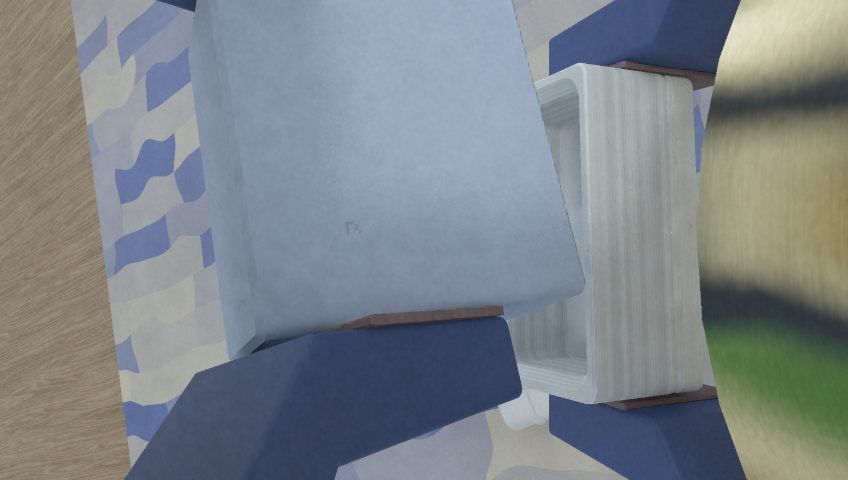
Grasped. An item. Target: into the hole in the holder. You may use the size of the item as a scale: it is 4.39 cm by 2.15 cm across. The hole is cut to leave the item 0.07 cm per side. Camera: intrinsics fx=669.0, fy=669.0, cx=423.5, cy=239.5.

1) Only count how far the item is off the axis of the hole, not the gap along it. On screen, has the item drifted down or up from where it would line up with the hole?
Up
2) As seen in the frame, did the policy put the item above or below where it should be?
Above
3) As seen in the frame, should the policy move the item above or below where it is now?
Below
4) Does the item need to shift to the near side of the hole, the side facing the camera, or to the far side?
far
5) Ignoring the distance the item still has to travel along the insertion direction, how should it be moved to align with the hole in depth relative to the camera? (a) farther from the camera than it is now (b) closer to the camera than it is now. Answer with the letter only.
a
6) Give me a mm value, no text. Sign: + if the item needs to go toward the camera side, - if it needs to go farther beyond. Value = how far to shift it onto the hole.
-12
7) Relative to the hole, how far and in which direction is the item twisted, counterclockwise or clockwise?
It's twisted 14° counterclockwise.
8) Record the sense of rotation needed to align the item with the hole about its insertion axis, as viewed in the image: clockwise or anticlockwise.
clockwise
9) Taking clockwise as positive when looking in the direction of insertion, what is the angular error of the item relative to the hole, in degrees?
-14°
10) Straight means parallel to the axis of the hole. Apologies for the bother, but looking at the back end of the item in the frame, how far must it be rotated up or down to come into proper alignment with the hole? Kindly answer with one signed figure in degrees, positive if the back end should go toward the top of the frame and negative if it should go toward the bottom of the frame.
+5°
